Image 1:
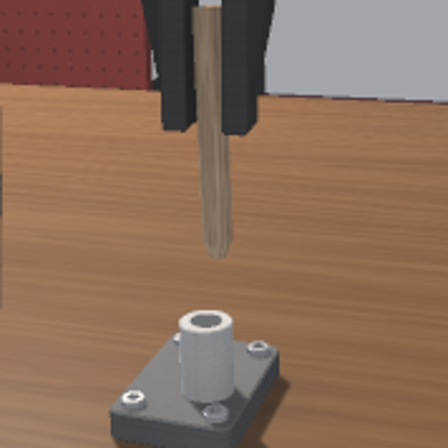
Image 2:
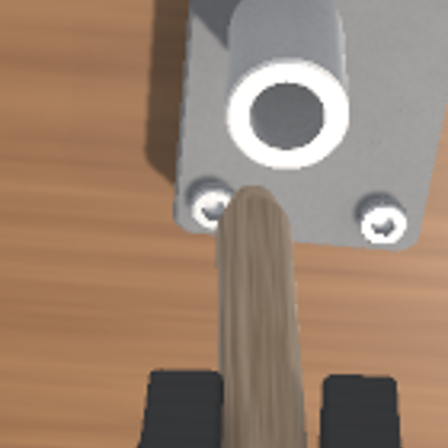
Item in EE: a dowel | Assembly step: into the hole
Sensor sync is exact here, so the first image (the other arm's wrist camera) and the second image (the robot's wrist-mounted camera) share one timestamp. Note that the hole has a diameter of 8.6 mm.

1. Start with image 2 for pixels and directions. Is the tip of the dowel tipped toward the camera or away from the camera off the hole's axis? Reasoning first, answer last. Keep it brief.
If it were straight, the dowel would be seen about 33° from end-on
It's seen about 36° from end-on
Its back end leans 36 - 33 = 3° away from the camera, so its tip points toward the camera
So: toward

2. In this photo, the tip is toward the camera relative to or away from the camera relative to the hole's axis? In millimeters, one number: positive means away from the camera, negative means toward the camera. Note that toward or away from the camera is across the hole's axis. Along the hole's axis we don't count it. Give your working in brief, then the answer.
Image 2: tip at [252, 203], hole at [287, 116]
Image 1: tip at [218, 255], hole at [206, 320]
Let g be the gap along the axis, d the offset away from image 2's camera, and s the offset to the right in image 2
s ≈ -3.7 mm
In image 2 it looks 8.7 mm out along the axis: 0.49 g + 0.87 d + 0.02 s = 8.7
In image 1 it looks 16.2 mm out along the axis: 0.91 g + 0.41 d + 0.1 s = 16.2
Solving: g = 18.3 mm, d = -0.2 mm
So: -0.2

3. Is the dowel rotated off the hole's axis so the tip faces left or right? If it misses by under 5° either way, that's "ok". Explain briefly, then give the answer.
Tip at [252, 203]
30 mm back along its center line: [261, 402]
If it were straight, that would be at [249, 388]
The difference has a component of 12.2 px right
At about 11.31 px/mm, that's 12.2 / 11.31 = 1.1 mm
Its back end leans asin(1.1 / 30) = 2° that way, so its tip points left
So: ok
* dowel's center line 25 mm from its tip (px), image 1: [214, 159]
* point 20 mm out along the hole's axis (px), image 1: [204, 248]
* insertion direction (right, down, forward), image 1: [0.02, 0.94, 0.34]
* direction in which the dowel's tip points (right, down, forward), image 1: [0.04, 0.96, 0.28]
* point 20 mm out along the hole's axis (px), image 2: [288, 214]
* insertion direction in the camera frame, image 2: [0.02, -0.65, 0.76]
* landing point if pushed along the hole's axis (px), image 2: [254, 114]
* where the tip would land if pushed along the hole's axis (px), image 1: [219, 322]
